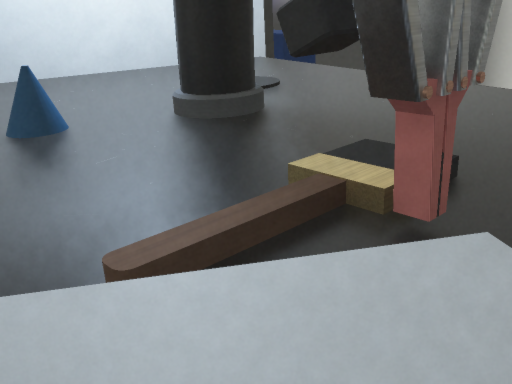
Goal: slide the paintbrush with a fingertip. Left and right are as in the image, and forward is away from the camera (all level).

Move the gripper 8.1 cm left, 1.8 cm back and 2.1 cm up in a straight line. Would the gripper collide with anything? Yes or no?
No
